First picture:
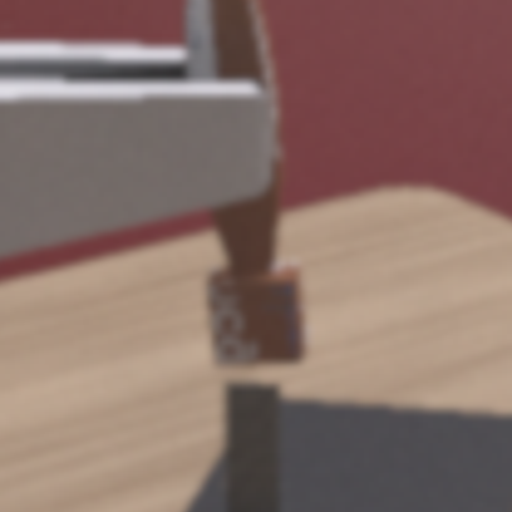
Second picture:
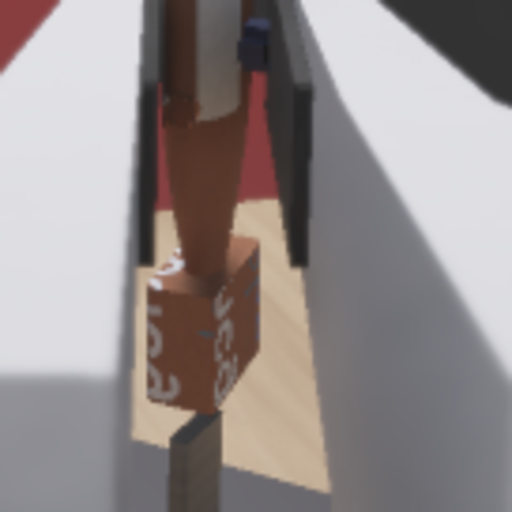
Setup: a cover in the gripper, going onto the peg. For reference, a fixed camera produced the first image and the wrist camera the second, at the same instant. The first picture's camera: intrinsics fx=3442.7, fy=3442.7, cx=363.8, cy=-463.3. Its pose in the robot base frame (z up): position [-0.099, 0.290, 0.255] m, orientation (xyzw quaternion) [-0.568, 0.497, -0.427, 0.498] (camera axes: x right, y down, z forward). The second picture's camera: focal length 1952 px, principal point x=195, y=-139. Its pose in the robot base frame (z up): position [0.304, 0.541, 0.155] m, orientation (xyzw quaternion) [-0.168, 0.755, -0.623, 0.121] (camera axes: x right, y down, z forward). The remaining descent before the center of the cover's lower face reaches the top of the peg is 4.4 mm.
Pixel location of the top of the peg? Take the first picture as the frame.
x=251, y=385
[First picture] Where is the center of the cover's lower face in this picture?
x=261, y=356
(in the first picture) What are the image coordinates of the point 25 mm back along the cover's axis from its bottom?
x=243, y=192
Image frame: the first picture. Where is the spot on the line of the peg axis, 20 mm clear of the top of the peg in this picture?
x=249, y=253
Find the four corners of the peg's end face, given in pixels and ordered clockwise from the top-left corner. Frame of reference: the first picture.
x=226, y=380, x=281, y=384, x=277, y=390, x=222, y=386
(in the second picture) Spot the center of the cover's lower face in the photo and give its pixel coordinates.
x=204, y=377
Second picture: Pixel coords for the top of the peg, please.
x=196, y=424
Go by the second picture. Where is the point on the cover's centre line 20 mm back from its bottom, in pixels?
x=205, y=193
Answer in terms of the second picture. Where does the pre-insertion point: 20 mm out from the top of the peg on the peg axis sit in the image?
x=202, y=234
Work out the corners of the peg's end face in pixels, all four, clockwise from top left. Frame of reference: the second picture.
x=166, y=439, x=205, y=405, x=225, y=410, x=187, y=445
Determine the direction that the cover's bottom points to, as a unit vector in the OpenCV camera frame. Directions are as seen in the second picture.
[0.00, 0.96, 0.28]
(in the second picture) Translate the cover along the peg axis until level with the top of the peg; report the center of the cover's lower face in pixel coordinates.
x=203, y=418
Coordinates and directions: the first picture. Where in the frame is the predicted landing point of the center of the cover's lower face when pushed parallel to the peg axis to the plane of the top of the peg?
x=262, y=385
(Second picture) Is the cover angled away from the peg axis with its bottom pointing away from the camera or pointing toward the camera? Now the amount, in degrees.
5 deg away
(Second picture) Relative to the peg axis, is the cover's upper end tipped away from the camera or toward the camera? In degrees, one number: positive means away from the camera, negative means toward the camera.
-5
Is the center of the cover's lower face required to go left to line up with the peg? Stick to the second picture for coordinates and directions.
yes
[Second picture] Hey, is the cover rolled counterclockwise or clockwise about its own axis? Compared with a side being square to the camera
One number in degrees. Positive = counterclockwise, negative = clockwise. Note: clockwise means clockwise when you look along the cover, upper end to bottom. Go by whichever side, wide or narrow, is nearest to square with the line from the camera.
-21
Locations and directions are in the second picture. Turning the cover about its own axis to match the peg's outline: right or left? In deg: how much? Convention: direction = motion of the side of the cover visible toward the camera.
6 deg left
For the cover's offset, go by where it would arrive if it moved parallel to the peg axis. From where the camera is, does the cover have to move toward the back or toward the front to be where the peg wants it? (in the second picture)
front
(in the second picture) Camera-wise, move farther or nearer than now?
Nearer
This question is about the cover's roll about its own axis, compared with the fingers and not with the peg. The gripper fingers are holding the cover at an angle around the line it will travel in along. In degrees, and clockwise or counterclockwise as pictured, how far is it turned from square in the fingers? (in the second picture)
23 degrees, clockwise
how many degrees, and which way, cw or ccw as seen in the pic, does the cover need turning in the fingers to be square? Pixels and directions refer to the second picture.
23° ccw
